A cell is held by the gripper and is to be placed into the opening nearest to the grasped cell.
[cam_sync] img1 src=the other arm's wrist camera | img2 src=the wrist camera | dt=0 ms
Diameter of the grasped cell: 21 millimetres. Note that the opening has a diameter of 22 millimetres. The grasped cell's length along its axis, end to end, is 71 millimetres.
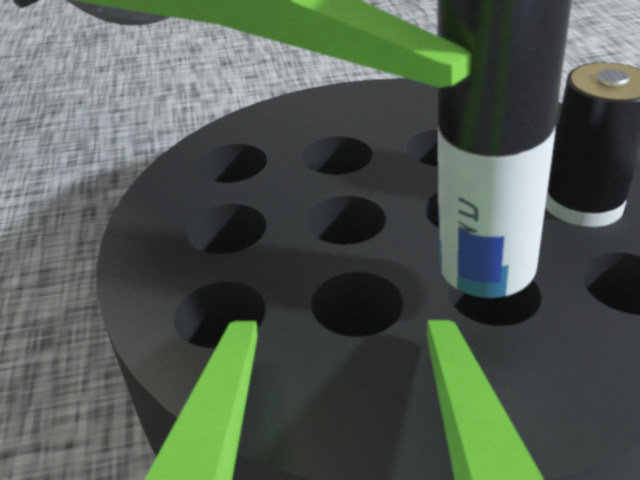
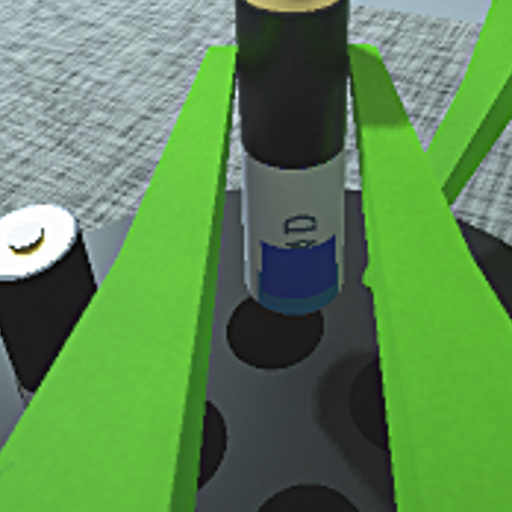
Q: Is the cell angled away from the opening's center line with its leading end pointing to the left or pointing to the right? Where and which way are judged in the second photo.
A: Left

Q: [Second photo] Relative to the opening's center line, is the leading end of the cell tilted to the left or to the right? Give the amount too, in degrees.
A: 6.0° left

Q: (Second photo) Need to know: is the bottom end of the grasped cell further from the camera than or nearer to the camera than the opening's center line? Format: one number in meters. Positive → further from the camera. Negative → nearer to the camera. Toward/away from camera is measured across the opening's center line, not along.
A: 0.000

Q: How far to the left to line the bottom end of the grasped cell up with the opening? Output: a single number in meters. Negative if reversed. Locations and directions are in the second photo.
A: 0.006
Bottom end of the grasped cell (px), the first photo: (487, 263)
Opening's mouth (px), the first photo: (493, 292)
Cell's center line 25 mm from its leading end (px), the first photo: (492, 174)
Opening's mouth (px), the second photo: (275, 326)
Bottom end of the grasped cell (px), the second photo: (294, 277)
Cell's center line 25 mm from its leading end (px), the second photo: (293, 185)
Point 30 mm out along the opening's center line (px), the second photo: (257, 223)
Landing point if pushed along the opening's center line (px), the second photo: (300, 321)
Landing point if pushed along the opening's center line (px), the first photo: (481, 306)
